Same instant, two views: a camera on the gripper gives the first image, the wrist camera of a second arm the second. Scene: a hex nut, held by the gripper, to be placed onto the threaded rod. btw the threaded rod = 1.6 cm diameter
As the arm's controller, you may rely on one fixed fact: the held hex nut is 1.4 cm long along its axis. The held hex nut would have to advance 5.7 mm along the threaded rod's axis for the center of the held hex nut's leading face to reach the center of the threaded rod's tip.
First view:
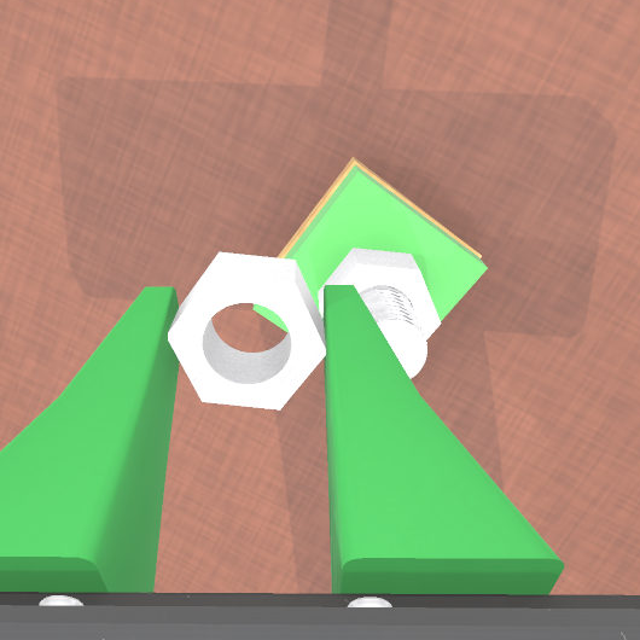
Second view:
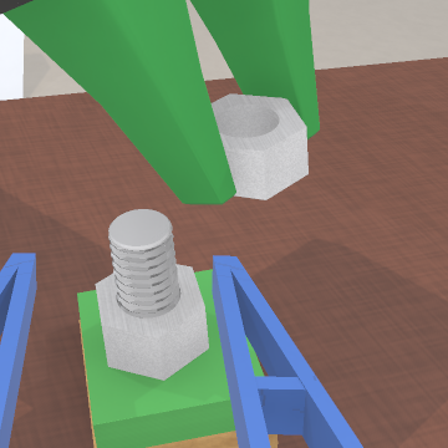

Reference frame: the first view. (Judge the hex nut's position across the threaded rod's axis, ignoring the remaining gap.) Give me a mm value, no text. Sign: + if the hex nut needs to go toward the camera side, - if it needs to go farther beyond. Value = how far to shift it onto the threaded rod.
-14
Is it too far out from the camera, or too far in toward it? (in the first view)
Too far in toward the camera, 14 mm.
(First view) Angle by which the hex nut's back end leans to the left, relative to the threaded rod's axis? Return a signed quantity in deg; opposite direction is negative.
0
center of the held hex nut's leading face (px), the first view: [251, 316]
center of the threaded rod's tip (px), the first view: [391, 353]
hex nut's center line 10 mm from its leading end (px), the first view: [248, 336]
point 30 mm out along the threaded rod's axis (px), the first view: [414, 428]
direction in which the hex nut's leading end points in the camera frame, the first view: [0.03, -0.35, 0.94]
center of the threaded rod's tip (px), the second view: [139, 227]
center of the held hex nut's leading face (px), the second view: [249, 167]
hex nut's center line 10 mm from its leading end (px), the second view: [246, 133]
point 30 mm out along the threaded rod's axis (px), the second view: [125, 119]
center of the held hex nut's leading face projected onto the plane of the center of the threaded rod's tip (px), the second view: [250, 186]
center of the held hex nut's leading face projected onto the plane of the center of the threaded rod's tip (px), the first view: [253, 305]
